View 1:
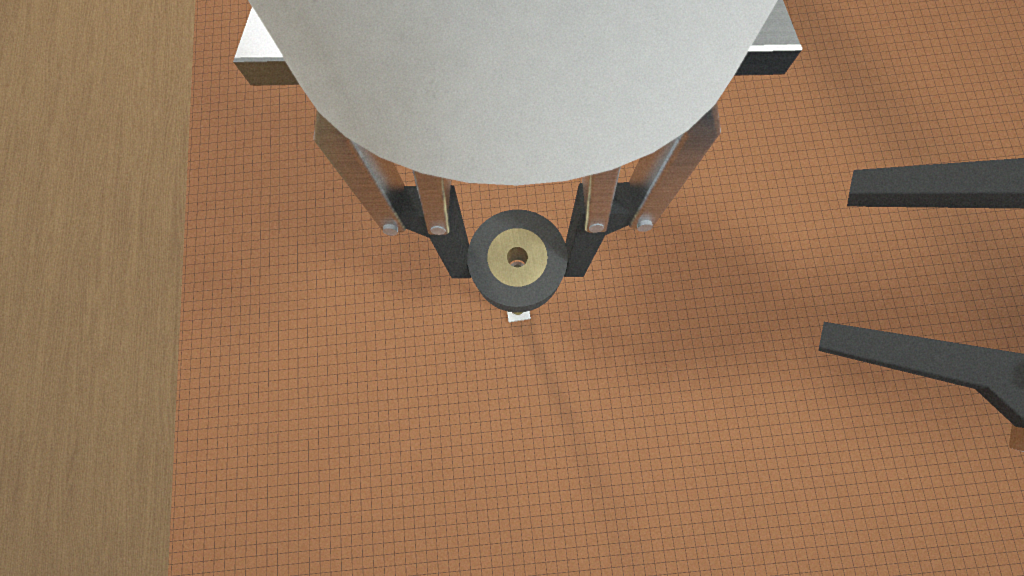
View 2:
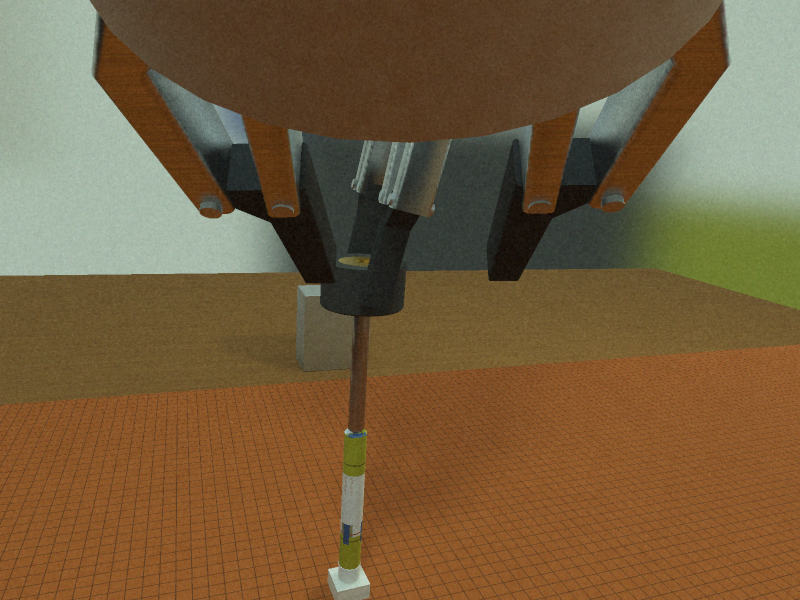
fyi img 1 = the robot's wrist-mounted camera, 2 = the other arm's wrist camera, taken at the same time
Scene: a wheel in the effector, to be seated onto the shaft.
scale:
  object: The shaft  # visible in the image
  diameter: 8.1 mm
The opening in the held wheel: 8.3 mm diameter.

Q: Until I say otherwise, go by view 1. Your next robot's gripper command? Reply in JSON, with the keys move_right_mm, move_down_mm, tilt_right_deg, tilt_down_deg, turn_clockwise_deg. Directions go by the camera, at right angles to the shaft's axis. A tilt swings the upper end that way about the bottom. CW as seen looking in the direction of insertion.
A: {"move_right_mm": 0.0, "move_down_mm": 0.0, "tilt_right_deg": 0, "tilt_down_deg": 0, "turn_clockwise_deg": 0}
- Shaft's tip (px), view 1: [517, 269]
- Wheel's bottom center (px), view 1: [517, 268]
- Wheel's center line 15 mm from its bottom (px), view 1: [517, 260]
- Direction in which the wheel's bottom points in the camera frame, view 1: [0.02, 0.17, 0.98]
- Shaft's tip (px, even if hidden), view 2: [361, 307]
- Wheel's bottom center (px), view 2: [362, 305]
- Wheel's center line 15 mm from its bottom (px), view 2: [363, 274]
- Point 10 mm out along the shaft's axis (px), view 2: [362, 287]
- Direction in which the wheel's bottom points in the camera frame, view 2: [-0.06, 0.97, 0.25]
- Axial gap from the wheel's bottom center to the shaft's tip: 1 mm
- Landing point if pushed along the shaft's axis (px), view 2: [361, 307]
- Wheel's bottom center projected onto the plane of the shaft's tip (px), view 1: [517, 269]
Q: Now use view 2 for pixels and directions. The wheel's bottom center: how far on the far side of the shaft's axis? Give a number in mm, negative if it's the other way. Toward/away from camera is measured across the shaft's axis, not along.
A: 0
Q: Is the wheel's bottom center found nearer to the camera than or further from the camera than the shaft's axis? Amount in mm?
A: 0 mm
